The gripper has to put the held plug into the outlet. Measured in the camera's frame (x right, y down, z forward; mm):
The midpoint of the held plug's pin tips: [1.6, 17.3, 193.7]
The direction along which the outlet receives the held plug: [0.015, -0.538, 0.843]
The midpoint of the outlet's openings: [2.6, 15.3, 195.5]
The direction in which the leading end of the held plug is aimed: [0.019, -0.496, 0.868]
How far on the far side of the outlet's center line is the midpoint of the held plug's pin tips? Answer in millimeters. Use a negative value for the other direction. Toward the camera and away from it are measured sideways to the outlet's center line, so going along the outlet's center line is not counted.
+0.7
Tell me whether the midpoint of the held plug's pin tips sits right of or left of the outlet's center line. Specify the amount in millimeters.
0.9 mm left
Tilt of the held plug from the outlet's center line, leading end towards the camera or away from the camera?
Away
